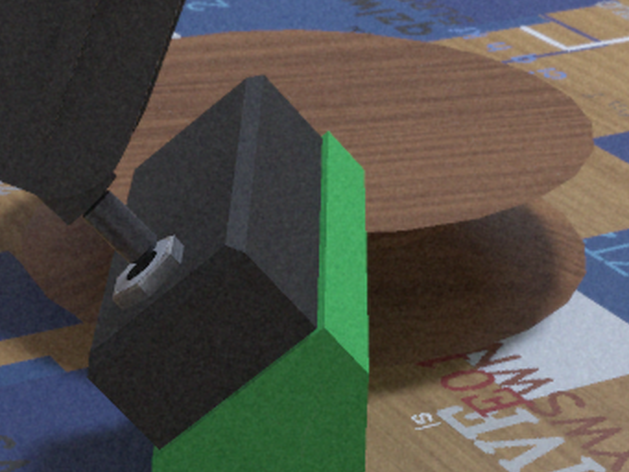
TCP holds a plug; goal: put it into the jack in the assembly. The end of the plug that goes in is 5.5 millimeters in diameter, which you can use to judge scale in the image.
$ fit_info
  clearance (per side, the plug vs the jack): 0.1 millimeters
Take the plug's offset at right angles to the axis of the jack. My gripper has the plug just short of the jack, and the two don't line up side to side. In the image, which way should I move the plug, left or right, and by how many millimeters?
Left, 1.7 mm
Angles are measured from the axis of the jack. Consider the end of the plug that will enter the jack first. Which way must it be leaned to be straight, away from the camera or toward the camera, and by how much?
Away from the camera, 7°
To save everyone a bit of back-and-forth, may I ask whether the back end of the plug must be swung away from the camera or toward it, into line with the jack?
Toward
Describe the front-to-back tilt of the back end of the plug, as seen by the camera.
Leaning away from the camera
